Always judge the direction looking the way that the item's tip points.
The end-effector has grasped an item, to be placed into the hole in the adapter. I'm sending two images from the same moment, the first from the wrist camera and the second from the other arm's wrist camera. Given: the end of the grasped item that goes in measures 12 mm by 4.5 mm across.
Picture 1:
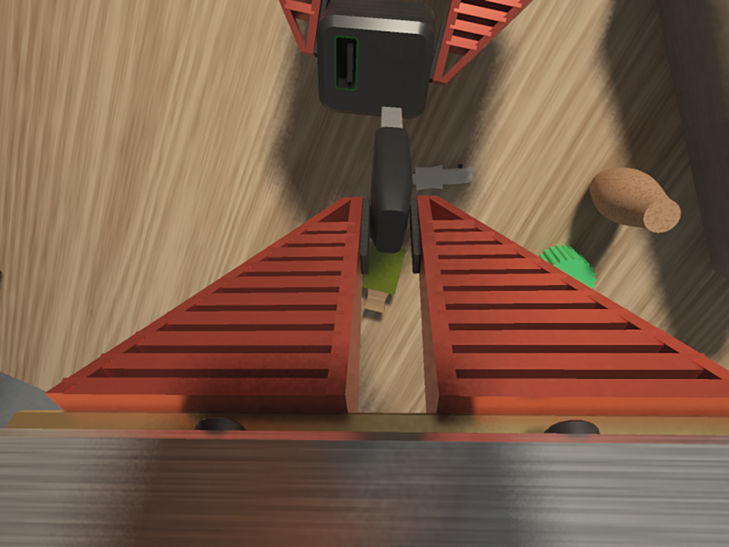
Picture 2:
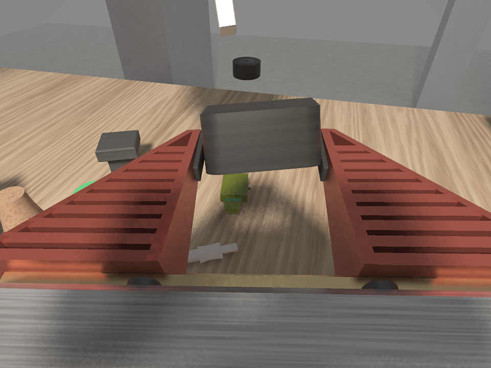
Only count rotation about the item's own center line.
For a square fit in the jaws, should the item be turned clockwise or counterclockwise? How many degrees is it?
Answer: Counterclockwise, 6°
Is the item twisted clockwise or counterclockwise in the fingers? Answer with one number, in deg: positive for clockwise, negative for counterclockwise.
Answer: 6
